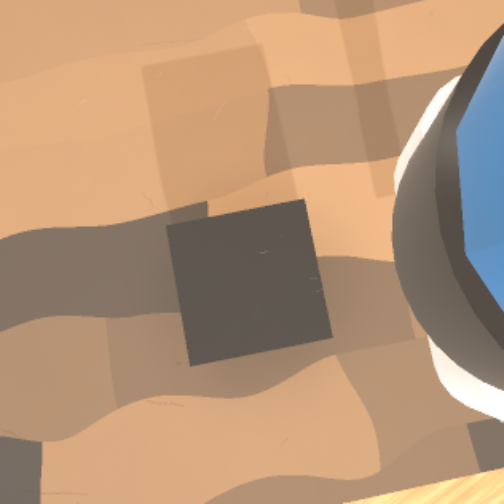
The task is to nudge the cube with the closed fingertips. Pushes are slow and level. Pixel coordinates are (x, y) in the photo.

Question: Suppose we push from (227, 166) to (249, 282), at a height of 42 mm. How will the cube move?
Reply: It slides along with almost no turn.
